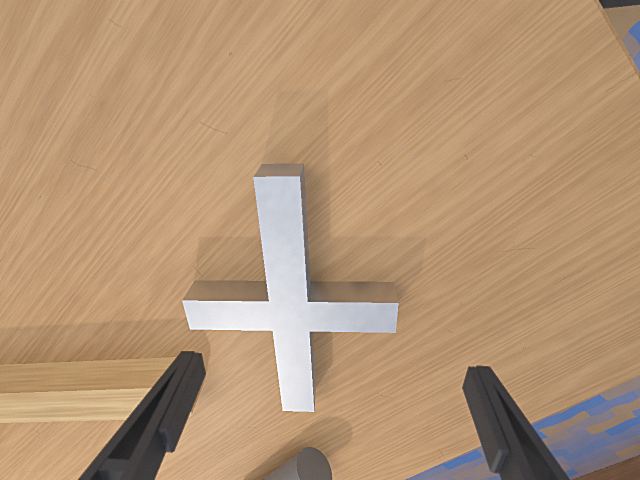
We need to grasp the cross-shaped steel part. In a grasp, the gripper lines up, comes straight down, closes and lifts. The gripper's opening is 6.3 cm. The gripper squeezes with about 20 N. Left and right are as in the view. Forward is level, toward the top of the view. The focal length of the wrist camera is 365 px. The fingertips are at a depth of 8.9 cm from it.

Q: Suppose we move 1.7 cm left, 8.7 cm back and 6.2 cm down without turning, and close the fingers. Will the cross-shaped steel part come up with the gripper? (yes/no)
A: no
